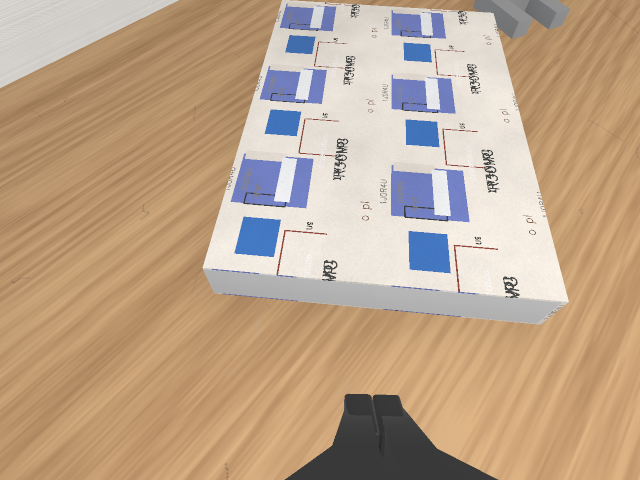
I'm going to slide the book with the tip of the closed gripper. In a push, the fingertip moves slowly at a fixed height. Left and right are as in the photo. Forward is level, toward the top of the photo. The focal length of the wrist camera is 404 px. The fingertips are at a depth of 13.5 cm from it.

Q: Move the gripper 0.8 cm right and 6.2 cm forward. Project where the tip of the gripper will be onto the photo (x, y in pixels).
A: (380, 249)

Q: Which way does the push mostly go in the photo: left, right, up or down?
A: up

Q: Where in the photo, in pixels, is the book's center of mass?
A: (381, 125)

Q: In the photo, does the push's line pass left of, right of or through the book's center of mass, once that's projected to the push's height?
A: Through it

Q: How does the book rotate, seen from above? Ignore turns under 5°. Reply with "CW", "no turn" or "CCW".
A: no turn

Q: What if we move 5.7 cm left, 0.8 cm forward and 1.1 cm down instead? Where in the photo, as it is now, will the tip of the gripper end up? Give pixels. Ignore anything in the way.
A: (211, 387)

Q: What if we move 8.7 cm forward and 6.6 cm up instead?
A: (376, 68)
